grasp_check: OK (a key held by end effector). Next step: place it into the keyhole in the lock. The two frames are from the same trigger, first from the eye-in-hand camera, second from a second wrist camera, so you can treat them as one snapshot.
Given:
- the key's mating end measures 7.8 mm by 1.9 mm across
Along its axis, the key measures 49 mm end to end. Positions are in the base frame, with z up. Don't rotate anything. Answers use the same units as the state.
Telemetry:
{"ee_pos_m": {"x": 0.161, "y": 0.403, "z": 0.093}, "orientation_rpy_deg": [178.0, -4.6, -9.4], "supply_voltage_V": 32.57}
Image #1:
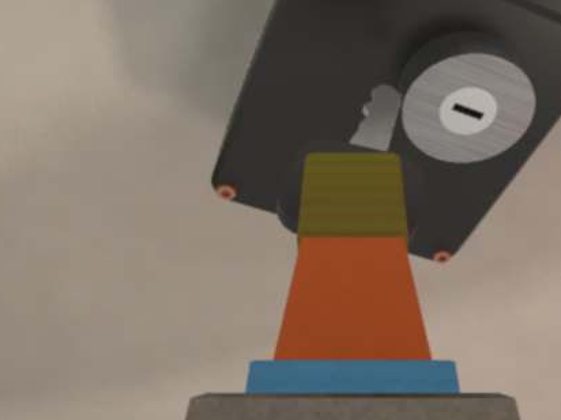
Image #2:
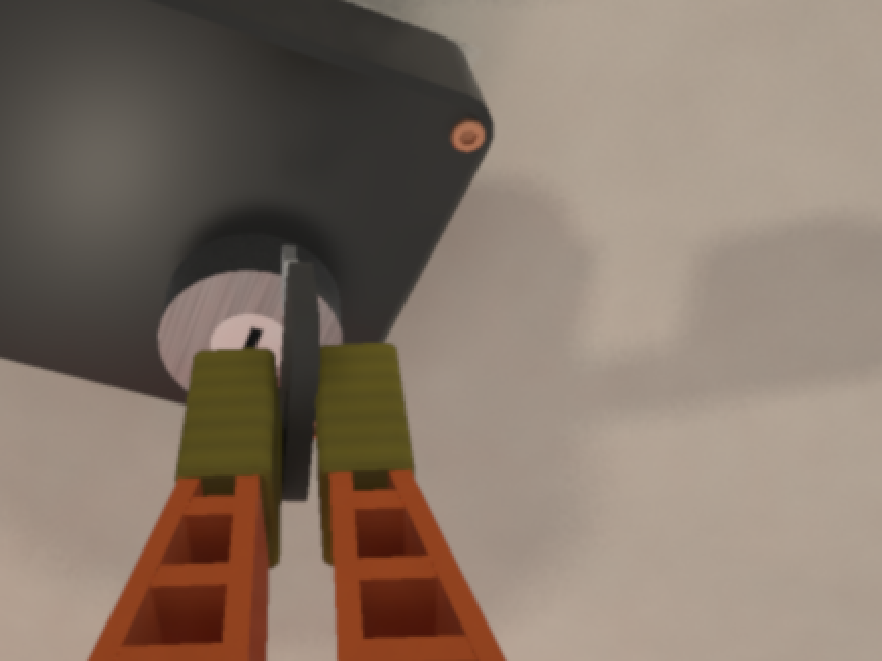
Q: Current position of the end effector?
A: {"x": 0.161, "y": 0.403, "z": 0.093}
